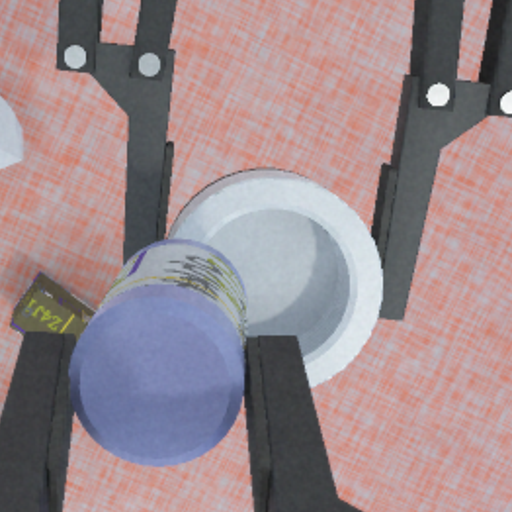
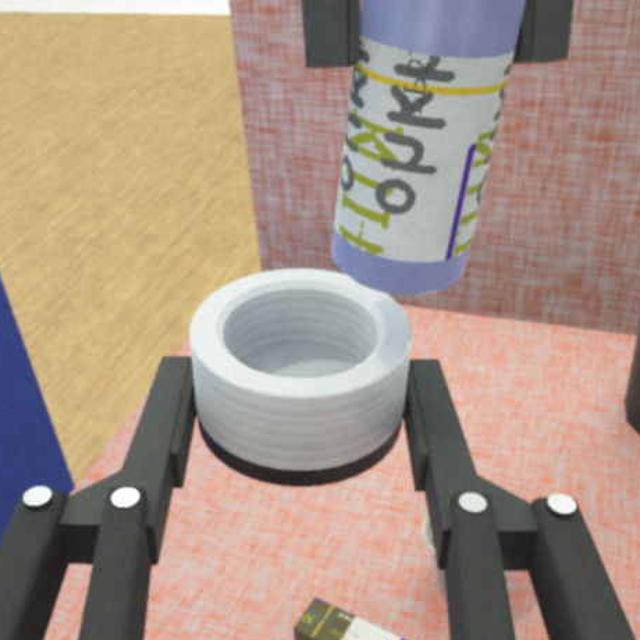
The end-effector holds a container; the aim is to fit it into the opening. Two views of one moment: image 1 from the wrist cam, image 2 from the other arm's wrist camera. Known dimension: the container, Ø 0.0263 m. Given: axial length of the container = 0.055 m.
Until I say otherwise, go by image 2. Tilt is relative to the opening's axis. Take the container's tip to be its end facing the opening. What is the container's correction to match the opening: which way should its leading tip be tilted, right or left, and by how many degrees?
Right, 4.1 degrees

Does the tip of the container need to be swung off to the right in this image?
Yes.

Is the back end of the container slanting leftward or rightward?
It slants rightward.

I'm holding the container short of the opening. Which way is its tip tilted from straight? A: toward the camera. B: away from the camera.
A

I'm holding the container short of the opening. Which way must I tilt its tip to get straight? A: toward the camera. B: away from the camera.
B

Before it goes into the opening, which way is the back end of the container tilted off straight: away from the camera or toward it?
The back end is tilted 2.5° away from the camera.

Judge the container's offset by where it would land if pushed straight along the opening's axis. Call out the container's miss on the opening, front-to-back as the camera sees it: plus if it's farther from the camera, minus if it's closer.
+4 mm

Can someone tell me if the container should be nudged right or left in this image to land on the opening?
It should be nudged left.

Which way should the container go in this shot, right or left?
It should go left.
